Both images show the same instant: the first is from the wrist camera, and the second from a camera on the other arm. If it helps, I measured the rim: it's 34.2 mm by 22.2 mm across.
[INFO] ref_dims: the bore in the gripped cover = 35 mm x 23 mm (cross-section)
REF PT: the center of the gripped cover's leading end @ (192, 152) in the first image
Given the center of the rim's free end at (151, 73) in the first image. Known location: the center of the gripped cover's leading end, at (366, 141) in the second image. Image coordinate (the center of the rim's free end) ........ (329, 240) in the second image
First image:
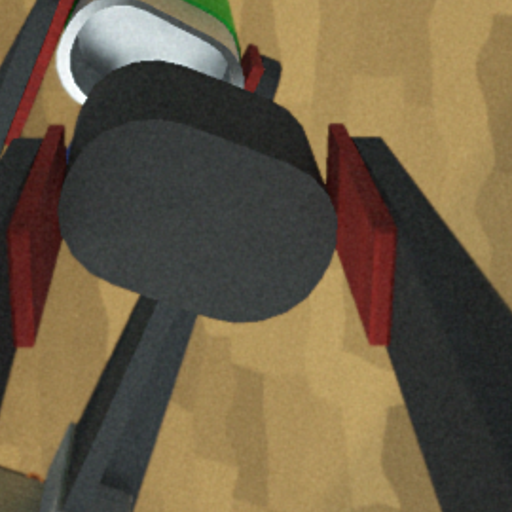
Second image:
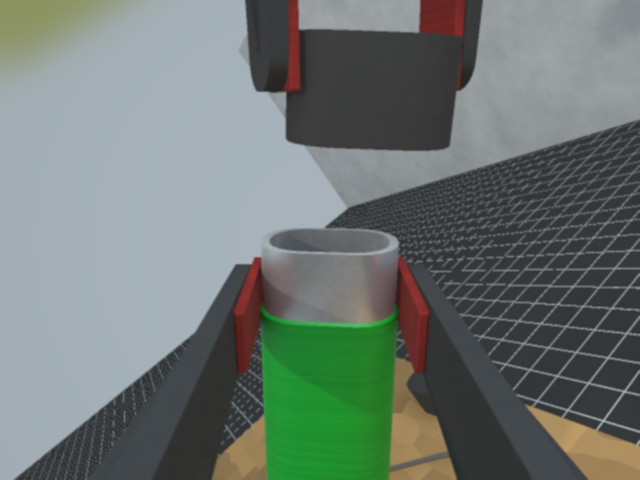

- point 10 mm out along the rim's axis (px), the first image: (150, 91)
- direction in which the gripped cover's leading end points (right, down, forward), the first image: [-0.03, -0.34, 0.94]
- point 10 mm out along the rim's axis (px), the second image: (329, 201)
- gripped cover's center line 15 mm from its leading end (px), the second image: (371, 73)
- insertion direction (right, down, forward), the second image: [0.00, 0.96, 0.29]
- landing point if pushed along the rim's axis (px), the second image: (363, 242)
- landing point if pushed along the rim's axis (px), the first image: (190, 99)
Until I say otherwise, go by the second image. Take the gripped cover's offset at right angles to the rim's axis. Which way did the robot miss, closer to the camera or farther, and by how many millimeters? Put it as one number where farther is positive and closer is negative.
-1.4 mm
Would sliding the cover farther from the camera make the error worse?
No
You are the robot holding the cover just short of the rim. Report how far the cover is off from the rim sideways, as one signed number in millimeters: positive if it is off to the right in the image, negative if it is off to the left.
+8.5 mm
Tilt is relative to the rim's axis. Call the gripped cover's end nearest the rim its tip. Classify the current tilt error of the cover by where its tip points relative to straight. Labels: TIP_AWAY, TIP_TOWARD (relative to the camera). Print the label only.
TIP_AWAY
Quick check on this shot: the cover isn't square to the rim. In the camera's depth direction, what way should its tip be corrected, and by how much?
Toward the camera, 2°
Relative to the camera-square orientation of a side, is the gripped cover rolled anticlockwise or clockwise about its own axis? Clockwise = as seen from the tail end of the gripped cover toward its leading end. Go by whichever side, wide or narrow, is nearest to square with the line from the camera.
anticlockwise
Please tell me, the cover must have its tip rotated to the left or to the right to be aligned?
To the right.
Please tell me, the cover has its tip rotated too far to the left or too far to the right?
Too far to the left.
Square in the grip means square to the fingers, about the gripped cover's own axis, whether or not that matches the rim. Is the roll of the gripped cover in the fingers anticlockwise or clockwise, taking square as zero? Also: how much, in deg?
23 degrees clockwise
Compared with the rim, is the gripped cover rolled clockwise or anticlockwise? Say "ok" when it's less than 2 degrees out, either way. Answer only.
anticlockwise
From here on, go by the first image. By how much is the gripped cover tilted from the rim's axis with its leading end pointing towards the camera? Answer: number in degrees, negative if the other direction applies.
+3
